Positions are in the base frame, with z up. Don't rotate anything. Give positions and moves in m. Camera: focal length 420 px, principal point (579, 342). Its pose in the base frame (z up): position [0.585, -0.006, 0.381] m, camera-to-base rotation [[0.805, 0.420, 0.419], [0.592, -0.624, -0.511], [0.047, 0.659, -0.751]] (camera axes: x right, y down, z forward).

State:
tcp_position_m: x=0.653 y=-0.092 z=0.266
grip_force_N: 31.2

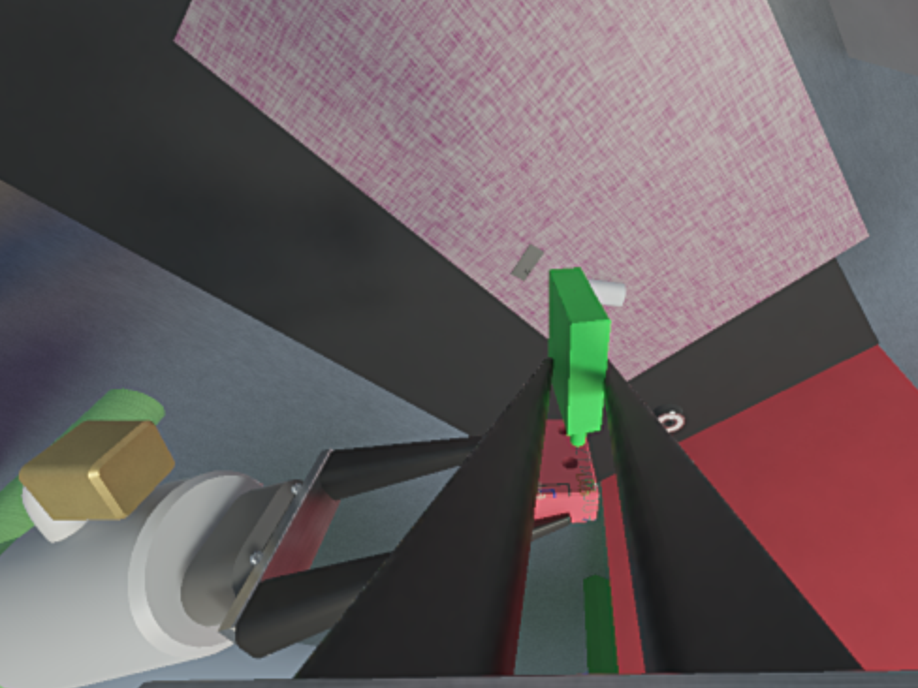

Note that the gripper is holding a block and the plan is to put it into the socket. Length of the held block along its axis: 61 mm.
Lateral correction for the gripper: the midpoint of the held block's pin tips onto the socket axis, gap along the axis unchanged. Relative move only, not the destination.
x=0.000 y=-0.001 z=-0.004
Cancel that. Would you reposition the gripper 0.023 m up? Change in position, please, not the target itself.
x=0.000 y=0.000 z=0.023
